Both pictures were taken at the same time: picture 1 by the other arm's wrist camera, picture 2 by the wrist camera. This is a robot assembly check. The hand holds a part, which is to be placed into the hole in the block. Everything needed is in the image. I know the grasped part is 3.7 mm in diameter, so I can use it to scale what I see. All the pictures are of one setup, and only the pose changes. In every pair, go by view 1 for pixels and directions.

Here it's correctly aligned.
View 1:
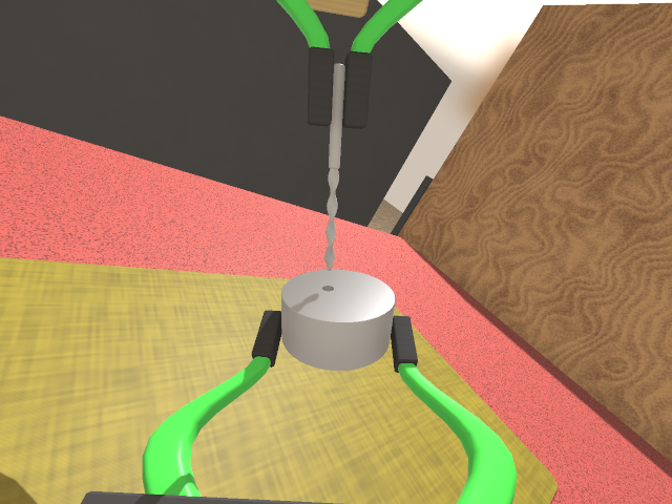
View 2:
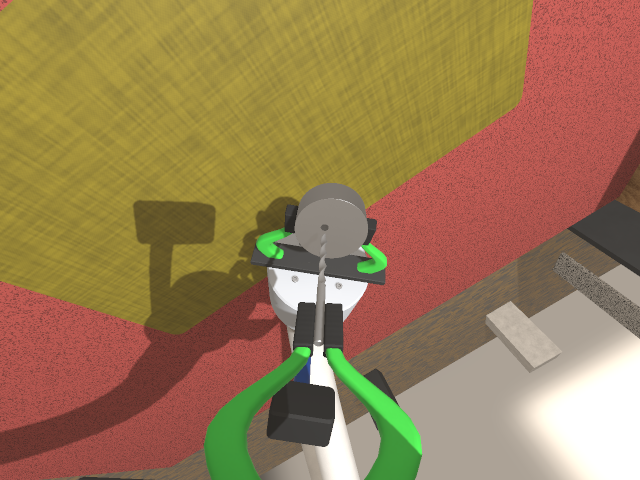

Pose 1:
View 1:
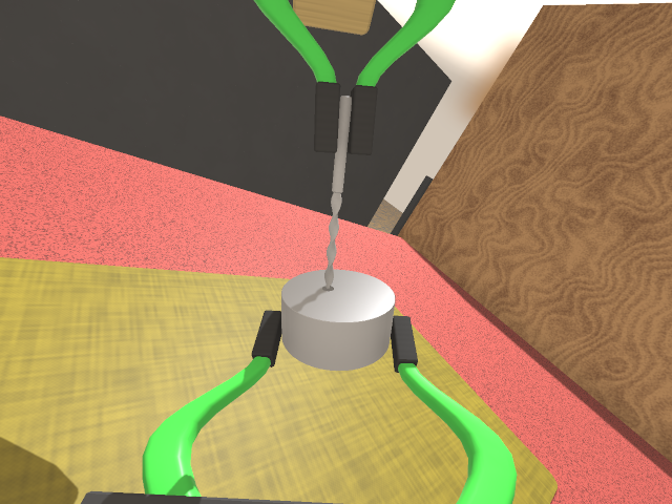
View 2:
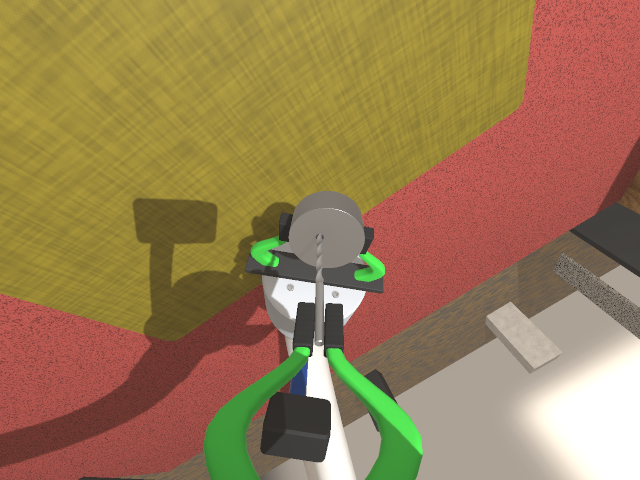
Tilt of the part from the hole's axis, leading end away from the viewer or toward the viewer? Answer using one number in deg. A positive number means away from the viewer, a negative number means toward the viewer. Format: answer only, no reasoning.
0
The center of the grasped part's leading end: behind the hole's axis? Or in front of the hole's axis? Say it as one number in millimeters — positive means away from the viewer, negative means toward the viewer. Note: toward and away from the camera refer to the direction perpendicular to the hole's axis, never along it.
1
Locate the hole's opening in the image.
(328, 288)

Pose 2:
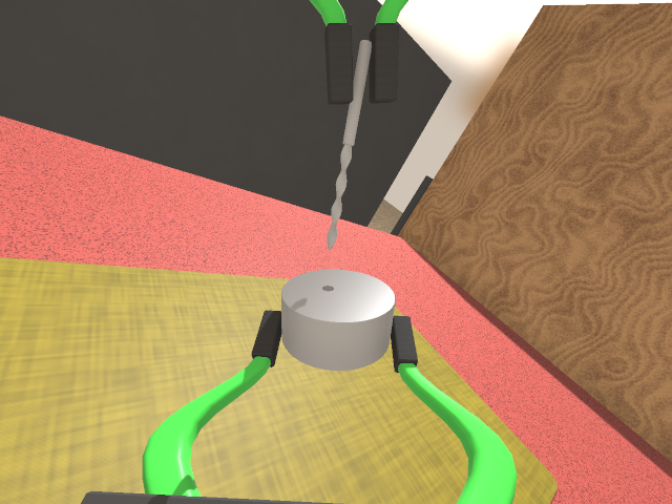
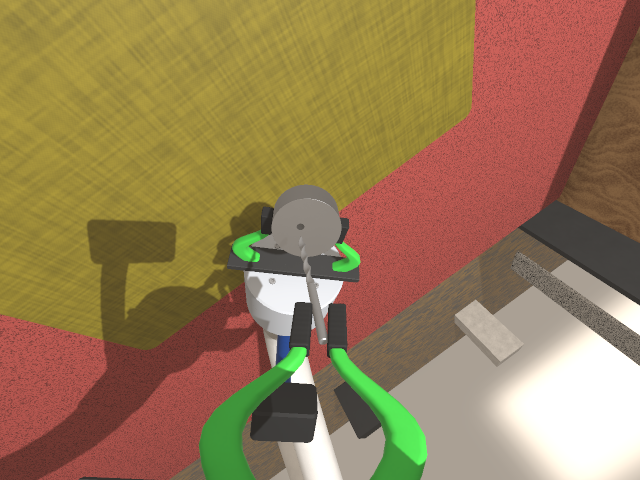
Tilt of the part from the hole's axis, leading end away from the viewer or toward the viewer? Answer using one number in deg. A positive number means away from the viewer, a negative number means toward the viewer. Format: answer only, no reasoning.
-1
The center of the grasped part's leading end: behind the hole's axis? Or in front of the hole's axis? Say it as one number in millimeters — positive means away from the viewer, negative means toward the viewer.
2
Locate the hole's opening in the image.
(328, 288)

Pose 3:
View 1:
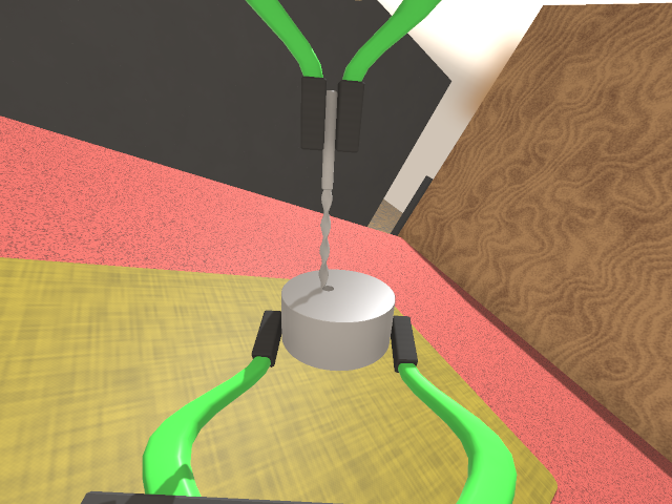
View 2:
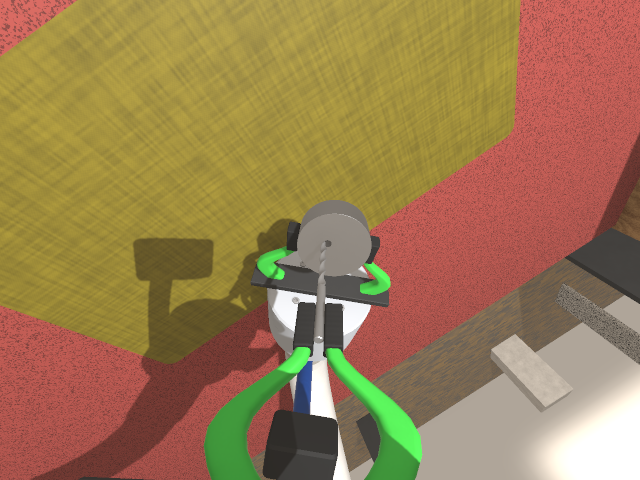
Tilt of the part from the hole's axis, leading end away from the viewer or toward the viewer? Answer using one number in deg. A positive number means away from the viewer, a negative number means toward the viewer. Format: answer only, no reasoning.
0
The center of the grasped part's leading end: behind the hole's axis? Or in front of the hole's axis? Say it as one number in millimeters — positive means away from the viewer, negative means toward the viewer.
0
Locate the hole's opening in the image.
(328, 288)

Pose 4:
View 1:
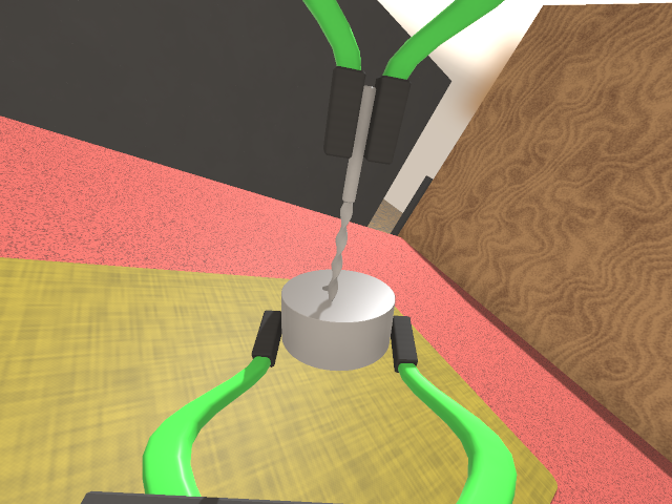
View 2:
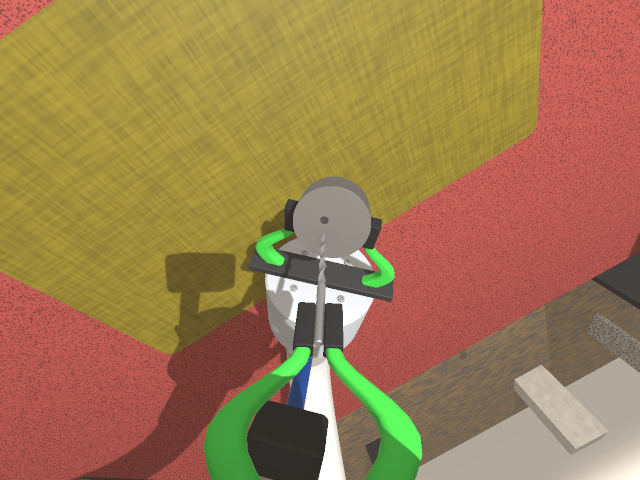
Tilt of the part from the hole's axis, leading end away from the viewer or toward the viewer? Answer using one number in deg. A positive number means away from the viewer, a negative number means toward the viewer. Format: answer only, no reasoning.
9
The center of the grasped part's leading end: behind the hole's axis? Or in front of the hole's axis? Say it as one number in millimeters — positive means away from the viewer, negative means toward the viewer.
-9
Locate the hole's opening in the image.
(328, 288)
